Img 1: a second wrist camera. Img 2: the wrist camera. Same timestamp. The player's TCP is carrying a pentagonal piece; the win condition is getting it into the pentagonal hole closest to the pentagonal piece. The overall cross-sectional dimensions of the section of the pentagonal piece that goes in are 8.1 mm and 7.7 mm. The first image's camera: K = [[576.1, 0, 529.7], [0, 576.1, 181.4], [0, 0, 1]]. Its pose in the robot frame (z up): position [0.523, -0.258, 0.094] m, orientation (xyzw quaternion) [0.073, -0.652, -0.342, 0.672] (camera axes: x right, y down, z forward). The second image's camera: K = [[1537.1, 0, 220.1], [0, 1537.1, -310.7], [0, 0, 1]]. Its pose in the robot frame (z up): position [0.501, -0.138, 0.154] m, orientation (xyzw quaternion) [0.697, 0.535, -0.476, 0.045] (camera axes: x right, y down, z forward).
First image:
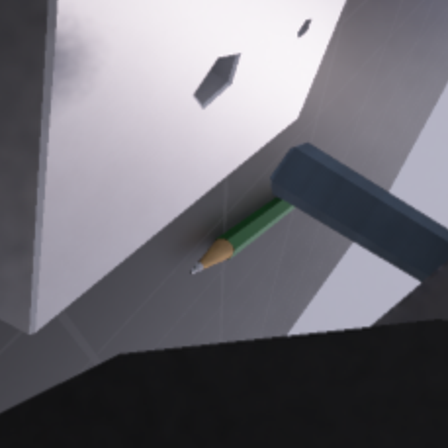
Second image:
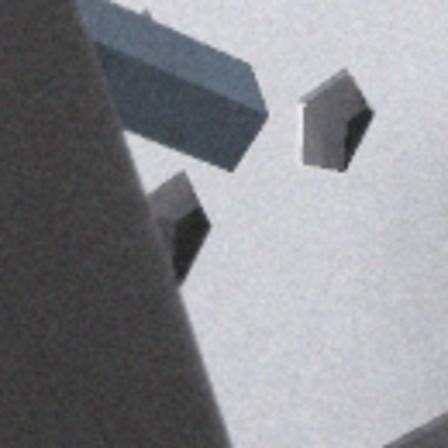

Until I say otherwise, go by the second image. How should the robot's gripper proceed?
Twist the pentagonal piece 9° anticlockwise, as seen from its rear end. Shift the pentagonal piece 3 mm toward the top of the picture and 5 mm away from the viewer. Then slide it straight in.
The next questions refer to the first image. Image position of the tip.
(285, 164)
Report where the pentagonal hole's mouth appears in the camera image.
(217, 80)
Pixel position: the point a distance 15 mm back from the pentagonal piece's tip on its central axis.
(385, 225)
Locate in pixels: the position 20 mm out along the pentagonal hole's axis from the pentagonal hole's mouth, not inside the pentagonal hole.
(349, 162)
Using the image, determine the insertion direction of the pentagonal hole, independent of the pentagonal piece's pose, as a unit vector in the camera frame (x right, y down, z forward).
[-0.83, -0.54, -0.14]
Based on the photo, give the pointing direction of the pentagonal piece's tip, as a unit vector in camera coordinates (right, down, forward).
[-0.83, -0.54, -0.14]
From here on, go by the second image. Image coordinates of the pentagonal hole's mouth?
(331, 124)
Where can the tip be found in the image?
(235, 120)
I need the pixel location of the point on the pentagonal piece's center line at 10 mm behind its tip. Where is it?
(135, 79)
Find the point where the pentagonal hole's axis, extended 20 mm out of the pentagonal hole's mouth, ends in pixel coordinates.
(153, 46)
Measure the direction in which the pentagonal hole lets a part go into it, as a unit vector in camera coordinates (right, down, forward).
[0.71, 0.45, 0.54]
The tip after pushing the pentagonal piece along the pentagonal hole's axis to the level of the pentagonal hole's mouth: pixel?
(357, 171)
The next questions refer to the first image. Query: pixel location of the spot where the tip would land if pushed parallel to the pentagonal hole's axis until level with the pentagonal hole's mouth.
(188, 104)
